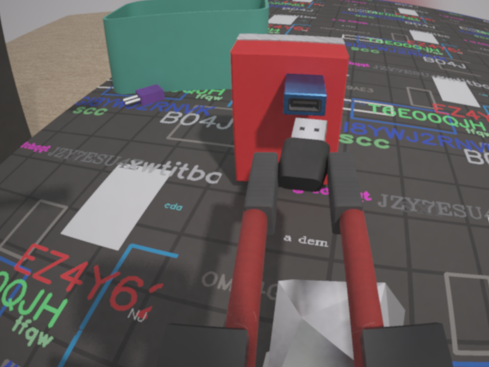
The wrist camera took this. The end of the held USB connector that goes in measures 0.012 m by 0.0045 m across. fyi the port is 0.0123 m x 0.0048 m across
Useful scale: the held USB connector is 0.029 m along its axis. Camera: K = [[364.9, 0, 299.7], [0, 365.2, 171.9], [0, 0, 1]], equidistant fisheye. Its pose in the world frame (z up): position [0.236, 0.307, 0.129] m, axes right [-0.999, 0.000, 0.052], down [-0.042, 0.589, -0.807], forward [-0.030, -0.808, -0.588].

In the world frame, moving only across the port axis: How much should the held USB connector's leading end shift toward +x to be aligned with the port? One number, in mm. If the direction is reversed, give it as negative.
2
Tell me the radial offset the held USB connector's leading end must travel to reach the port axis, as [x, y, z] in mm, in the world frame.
[2.5, 0.0, 2.0]
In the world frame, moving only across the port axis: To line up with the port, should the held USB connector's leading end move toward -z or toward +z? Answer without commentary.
+z
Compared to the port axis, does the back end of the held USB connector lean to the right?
No
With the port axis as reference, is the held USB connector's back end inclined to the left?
Yes
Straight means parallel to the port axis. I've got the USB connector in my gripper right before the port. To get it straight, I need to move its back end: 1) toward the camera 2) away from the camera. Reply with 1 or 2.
1
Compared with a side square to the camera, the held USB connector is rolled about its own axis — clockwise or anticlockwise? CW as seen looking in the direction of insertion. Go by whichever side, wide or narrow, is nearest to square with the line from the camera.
Anticlockwise
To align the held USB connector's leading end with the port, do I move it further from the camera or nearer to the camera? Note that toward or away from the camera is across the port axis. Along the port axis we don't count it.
Nearer
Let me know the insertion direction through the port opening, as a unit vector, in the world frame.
[0.00, -1.00, 0.00]
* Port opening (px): (304, 105)
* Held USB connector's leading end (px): (311, 123)
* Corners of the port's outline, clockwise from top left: (289, 99), (320, 100), (319, 111), (289, 109)
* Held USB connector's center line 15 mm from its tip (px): (305, 152)
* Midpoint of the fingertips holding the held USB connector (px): (303, 166)
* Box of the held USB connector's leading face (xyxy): [295, 117, 327, 129]
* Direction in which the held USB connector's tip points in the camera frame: [0.15, -0.77, 0.62]
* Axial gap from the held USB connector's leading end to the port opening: 11 mm
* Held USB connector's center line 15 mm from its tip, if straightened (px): (312, 143)
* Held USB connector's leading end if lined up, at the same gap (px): (305, 118)
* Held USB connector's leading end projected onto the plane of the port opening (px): (310, 109)
